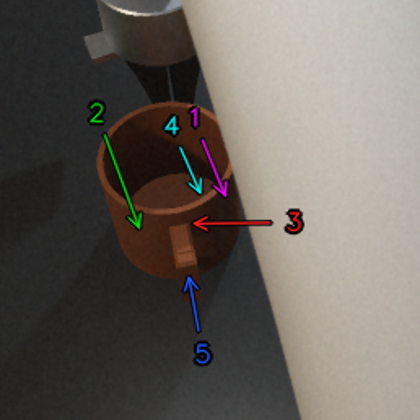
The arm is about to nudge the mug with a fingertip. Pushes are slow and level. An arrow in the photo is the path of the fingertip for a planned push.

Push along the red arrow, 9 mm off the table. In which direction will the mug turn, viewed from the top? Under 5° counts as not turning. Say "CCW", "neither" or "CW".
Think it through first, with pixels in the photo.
The push goes from [270, 222] to [194, 223].
In the photo, it goes mostly left.
The center of mass is at [175, 204]. Projected to the push's height, it's at [179, 223].
The push's line passes through the center of mass.
Pushing left, through the center of mass, slides it with almost no turn.
Answer: neither
